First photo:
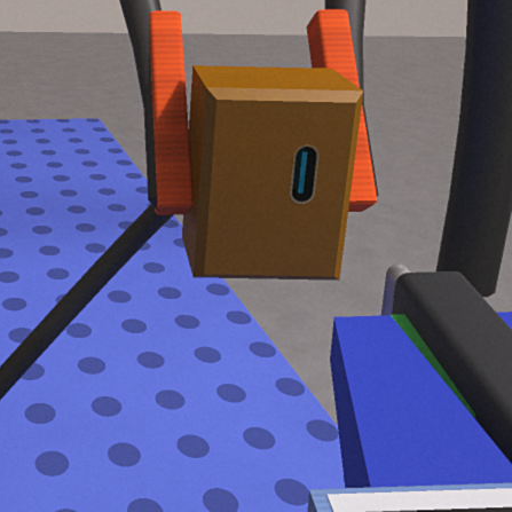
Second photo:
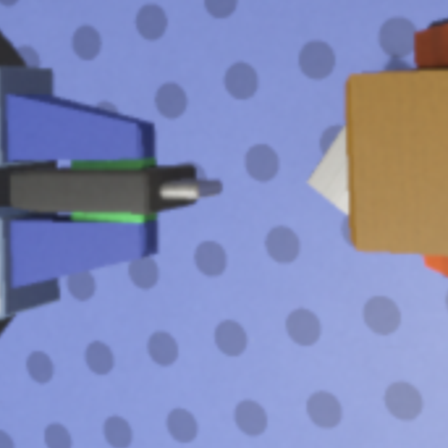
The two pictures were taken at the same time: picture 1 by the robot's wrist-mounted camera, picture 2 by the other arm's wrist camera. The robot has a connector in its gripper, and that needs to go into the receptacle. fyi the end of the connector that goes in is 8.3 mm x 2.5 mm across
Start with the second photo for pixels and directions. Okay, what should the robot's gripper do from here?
Swing the connector's back end 3.2 degrees towards the camera, pivoting on its leading end. Twist it 2.6 degrees clockwise, as seen from its back end. Shift the connector 2.0 mm up in the image and 3.8 mm towards the camera. Then push it straight in.
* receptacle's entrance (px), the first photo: (304, 174)
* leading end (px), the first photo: (393, 294)
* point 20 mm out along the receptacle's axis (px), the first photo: (349, 232)
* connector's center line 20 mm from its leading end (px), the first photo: (482, 419)
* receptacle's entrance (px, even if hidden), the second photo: (374, 178)
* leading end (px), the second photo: (210, 189)
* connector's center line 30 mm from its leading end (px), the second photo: (63, 187)
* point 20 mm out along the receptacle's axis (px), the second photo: (250, 176)
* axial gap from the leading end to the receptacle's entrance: 28.9 mm
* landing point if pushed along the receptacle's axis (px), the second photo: (382, 192)
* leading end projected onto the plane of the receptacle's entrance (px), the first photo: (318, 195)
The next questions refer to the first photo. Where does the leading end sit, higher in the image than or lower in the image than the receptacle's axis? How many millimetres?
lower, 3.5 mm
